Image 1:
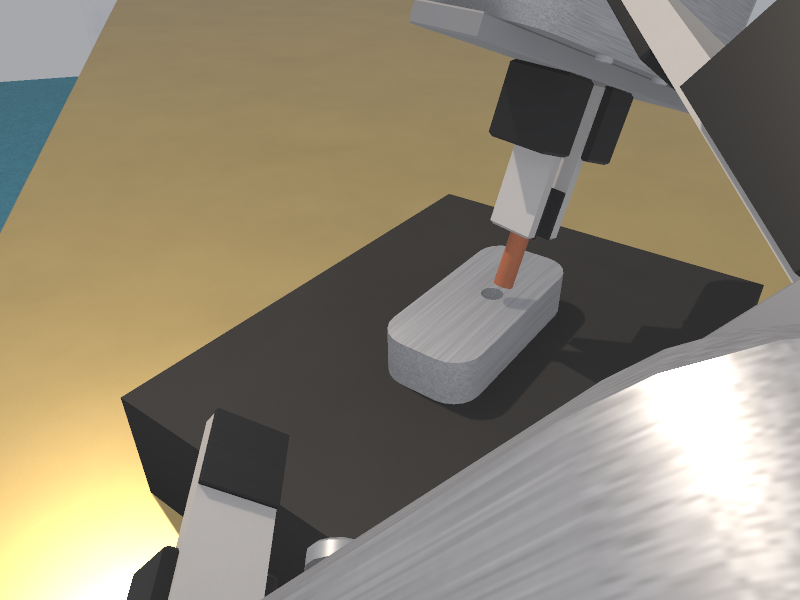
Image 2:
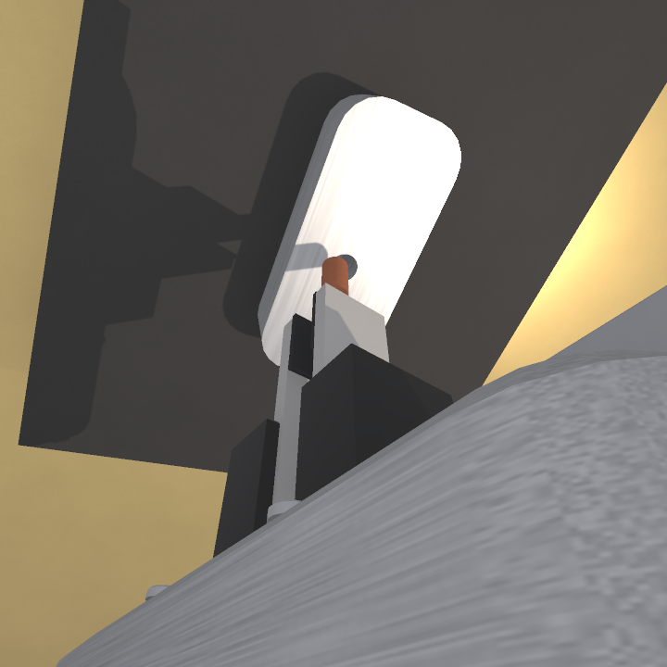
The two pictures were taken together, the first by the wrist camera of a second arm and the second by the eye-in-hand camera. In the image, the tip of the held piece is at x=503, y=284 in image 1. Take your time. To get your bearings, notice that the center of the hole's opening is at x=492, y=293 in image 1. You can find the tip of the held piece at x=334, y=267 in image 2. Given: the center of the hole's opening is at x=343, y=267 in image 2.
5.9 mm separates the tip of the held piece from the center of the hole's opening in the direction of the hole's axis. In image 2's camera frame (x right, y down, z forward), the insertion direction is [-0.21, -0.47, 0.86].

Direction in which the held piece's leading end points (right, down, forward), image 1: [-0.26, 0.91, 0.33]
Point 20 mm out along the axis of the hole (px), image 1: x=496, y=243

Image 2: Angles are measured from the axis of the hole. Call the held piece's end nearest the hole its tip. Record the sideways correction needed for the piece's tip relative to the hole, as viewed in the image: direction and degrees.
Left, 12°

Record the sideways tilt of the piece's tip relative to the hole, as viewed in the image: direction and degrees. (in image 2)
Right, 12°
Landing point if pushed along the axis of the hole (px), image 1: x=501, y=299
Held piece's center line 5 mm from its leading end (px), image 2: x=334, y=279
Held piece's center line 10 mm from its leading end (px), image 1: x=512, y=257
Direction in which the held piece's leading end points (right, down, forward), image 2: [0.00, -0.71, 0.70]
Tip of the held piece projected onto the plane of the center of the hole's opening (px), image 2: x=330, y=259

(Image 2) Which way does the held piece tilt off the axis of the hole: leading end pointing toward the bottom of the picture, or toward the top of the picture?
Up

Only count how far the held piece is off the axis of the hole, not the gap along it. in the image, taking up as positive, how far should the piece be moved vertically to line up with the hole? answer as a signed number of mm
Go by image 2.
-3 mm

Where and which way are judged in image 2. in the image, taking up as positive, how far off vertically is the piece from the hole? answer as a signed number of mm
+3 mm
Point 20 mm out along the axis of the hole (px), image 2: x=363, y=297

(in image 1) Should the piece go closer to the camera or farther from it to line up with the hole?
Farther

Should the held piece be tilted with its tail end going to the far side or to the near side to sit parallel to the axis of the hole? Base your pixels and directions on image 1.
Near side

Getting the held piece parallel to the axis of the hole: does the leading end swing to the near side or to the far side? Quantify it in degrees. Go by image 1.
16° to the far side
